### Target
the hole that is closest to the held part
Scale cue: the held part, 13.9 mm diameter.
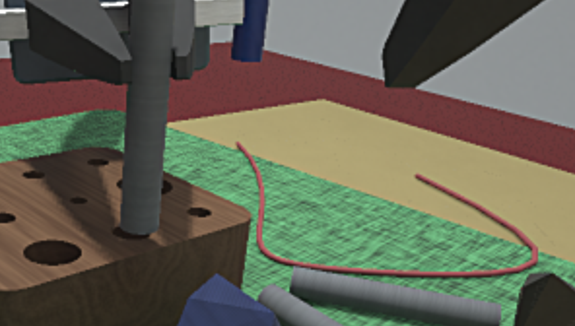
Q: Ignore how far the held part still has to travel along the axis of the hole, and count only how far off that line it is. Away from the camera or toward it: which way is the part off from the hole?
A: toward
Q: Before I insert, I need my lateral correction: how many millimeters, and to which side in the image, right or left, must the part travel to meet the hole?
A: 3 mm, left
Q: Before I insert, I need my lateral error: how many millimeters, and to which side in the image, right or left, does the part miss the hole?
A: 3 mm, right
